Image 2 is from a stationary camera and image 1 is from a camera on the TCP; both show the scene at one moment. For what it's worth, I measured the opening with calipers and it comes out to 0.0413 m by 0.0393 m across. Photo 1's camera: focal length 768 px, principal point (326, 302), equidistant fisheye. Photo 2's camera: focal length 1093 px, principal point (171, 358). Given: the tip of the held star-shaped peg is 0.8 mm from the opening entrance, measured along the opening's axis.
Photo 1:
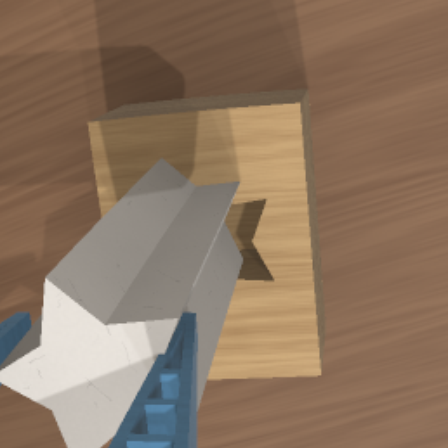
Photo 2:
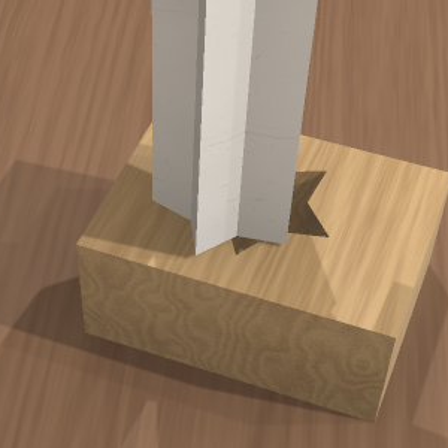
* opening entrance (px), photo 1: (212, 244)
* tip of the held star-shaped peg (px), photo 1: (186, 221)
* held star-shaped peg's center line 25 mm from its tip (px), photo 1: (170, 248)
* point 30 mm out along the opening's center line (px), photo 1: (191, 279)
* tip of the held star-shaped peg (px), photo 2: (227, 207)
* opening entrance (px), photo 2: (262, 200)
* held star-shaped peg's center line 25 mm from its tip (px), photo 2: (232, 132)
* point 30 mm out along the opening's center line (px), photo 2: (270, 112)
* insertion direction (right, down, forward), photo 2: [0.00, 0.61, 0.79]
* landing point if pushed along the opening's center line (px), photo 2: (227, 209)
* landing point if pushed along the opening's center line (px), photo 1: (187, 220)
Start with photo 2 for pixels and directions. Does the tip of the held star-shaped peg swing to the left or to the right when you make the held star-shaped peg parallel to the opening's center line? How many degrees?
1° right
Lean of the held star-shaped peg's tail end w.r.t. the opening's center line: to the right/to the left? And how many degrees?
1° right
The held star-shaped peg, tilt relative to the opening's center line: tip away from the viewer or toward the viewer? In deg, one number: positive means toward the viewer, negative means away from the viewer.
2
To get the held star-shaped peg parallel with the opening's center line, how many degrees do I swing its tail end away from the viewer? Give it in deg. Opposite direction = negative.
-2
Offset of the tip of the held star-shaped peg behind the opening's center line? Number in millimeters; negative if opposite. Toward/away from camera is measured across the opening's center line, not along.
-4
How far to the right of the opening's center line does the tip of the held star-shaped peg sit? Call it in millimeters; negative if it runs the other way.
-9
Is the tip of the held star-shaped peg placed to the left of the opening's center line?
yes
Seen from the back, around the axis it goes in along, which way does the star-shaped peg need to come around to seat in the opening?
Counterclockwise
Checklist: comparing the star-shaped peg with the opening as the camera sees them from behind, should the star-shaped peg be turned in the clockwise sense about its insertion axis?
No
